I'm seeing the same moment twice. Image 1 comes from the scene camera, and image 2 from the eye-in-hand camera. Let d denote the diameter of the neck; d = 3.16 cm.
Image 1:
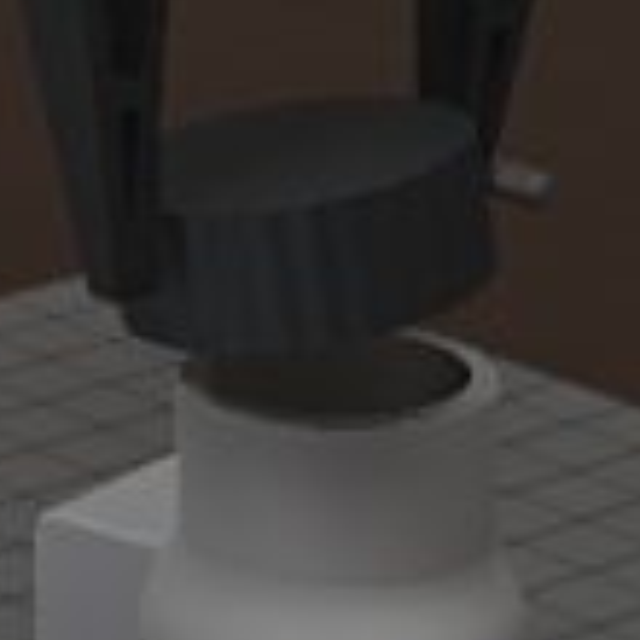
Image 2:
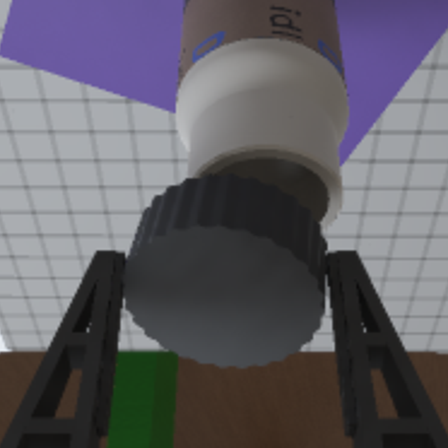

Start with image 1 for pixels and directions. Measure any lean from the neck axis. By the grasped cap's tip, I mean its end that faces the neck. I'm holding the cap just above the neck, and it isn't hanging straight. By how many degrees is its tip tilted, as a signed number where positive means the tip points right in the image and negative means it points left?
10.4°
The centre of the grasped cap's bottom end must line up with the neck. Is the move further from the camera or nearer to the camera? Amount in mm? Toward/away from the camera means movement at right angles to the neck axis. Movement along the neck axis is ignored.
6 mm further
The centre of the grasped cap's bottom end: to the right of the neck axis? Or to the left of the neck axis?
Left
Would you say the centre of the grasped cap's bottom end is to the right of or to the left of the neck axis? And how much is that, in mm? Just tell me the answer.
3 mm left
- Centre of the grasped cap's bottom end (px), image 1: [308, 289]
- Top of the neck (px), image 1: [339, 369]
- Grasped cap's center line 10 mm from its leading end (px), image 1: [292, 192]
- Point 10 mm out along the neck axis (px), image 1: [342, 273]
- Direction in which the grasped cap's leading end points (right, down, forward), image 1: [0.19, 0.96, 0.20]
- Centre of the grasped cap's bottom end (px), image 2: [231, 249]
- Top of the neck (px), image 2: [264, 203]
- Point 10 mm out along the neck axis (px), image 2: [265, 242]
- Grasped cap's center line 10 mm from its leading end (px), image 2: [224, 286]
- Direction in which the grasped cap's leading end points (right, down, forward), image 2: [0.13, -0.64, 0.76]
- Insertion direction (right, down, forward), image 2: [0.01, -0.74, 0.67]
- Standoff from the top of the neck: 10 mm
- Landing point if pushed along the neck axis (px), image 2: [231, 209]
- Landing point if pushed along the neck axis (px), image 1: [305, 388]
